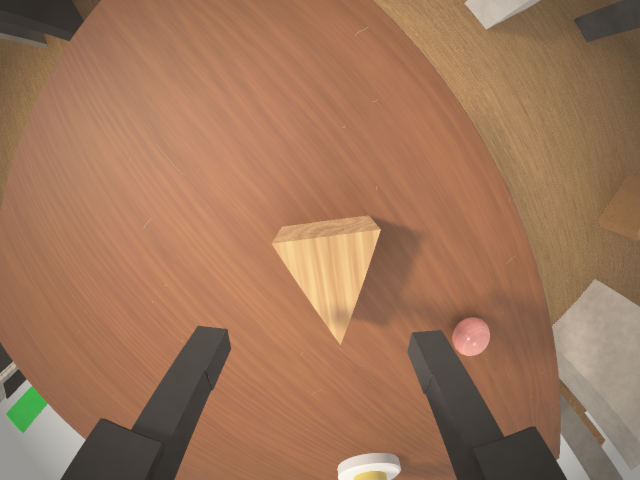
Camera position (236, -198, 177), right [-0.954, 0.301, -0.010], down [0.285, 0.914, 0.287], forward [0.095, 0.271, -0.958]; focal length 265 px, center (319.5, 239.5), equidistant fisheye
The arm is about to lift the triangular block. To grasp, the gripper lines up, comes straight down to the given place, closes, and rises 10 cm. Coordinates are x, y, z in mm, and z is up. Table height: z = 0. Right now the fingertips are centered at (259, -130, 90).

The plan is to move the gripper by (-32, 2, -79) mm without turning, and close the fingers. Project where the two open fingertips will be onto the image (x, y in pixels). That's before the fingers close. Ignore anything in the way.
(309, 259) and (419, 260)

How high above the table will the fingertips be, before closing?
10 mm

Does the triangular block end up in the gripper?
No.
